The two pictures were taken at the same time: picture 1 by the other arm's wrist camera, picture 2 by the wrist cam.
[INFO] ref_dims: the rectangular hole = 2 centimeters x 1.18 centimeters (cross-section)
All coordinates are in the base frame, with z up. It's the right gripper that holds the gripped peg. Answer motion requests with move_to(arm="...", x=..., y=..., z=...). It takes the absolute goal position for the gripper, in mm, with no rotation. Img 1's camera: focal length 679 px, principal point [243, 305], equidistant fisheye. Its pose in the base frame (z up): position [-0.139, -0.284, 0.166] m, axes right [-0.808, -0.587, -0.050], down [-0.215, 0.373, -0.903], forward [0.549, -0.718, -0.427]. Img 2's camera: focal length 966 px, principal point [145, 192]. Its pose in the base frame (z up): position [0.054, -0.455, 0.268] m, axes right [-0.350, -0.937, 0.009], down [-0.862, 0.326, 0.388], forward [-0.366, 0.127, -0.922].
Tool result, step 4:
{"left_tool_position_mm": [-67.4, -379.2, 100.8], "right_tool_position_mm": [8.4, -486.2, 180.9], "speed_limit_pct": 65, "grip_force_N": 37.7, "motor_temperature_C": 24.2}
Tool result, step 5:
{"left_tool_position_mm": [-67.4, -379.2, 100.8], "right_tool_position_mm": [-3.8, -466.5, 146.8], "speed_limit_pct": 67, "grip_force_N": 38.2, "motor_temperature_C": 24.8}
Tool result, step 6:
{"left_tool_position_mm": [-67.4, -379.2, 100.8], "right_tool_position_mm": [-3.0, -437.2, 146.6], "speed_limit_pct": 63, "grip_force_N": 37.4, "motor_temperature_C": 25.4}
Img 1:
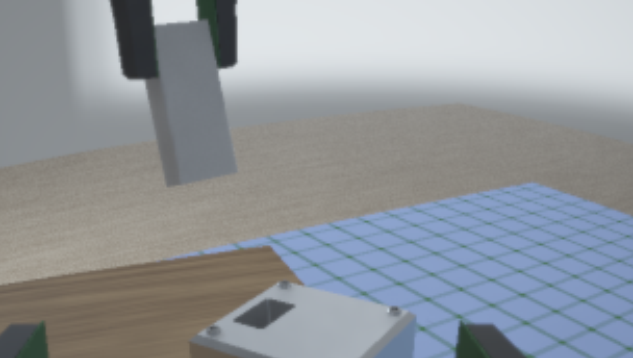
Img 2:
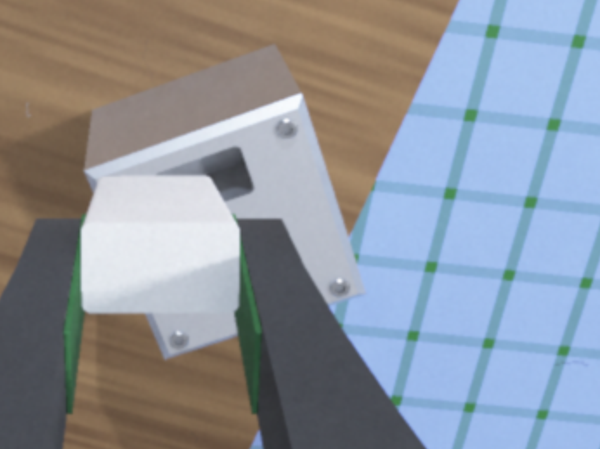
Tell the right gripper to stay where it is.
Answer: move_to(arm="right", x=-3.0, y=-437.2, z=146.6)
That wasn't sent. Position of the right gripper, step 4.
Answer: [8.4, -486.2, 180.9]
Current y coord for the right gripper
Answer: -437.2 mm
